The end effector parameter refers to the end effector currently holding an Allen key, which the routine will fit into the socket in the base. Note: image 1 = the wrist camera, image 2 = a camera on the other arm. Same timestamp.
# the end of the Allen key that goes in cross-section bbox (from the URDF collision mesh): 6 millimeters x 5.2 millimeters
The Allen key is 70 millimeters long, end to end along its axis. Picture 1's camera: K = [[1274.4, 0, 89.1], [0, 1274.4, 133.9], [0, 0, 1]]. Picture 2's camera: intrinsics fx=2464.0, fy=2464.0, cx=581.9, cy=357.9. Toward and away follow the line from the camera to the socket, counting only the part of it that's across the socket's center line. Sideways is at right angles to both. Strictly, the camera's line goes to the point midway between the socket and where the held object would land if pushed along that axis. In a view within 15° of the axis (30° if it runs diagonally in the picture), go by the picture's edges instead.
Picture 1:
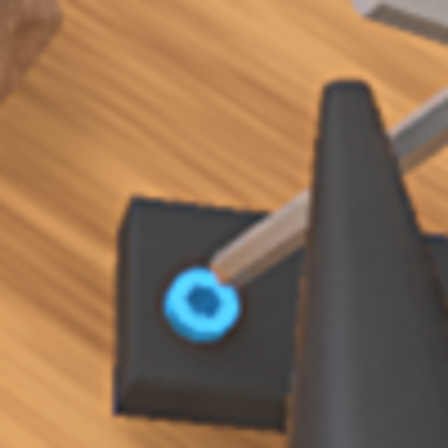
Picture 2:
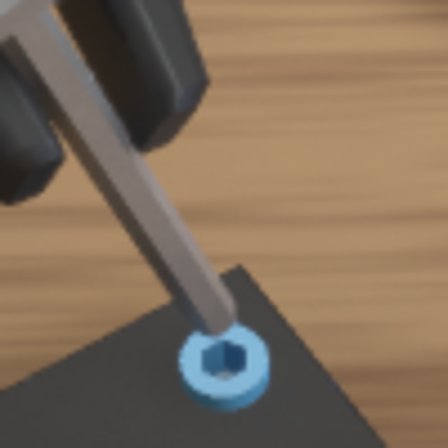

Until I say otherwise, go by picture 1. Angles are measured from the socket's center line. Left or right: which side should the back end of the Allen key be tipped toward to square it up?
Left
